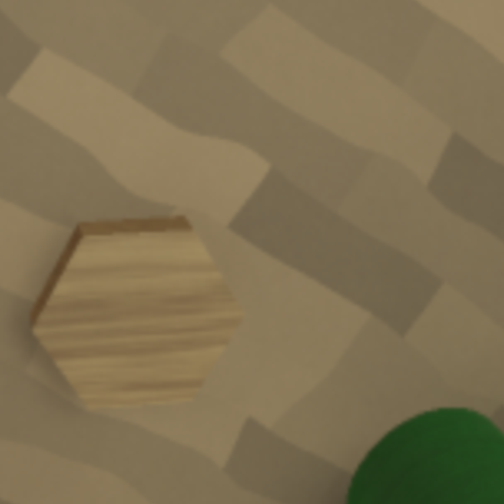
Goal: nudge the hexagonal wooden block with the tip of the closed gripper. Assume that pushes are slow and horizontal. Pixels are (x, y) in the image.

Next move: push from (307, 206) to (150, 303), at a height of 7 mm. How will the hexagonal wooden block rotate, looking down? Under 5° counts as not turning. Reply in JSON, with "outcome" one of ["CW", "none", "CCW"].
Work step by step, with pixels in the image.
In the image, it goes mostly left.
The center of mass is at (136, 313).
The push's line passes through the center of mass.
Pushing left, through the center of mass, slides it with almost no turn.
Answer: {"outcome": "none"}
